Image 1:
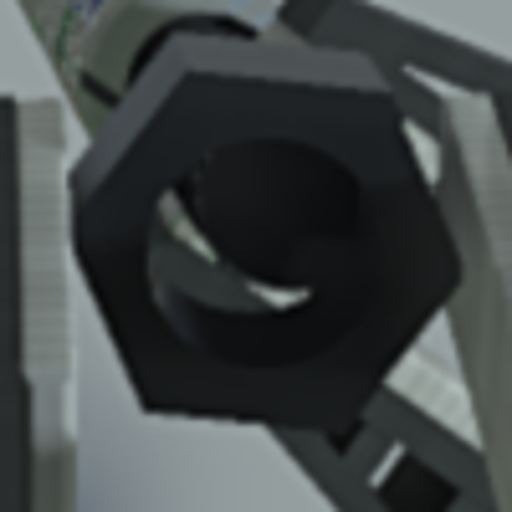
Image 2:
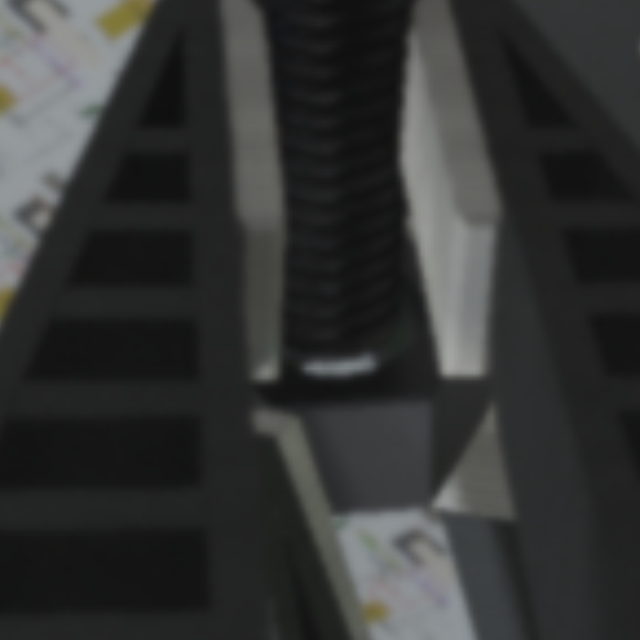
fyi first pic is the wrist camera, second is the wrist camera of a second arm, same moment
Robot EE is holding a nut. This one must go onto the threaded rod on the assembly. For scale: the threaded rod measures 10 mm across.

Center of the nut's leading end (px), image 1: (248, 203)
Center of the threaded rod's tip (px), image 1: (294, 197)
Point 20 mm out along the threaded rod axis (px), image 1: (377, 295)
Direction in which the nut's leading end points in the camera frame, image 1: [-0.05, -0.13, 0.99]
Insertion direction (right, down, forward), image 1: [-0.11, -0.07, 0.99]
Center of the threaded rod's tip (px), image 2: (316, 313)
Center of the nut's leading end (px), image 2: (336, 312)
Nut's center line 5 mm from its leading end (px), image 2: (339, 376)
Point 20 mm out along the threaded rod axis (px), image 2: (302, 566)
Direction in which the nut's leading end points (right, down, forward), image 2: [-0.05, -0.88, -0.47]
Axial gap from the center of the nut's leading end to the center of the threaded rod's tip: 1.6 mm
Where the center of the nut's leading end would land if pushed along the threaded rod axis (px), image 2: (337, 291)
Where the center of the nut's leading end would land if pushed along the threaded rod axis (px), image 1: (243, 196)
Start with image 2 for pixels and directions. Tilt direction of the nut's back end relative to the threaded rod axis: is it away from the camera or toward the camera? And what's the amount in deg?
1° away
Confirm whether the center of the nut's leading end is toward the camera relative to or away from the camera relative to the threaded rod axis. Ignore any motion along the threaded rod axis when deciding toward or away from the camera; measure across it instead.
Away
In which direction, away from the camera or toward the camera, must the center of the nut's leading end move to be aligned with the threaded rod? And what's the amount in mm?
2.2 mm toward
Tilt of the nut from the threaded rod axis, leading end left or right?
Left
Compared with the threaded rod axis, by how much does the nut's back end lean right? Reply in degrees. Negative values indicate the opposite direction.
+5
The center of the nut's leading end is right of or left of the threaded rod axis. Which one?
Right
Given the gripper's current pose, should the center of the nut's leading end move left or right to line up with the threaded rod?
Left
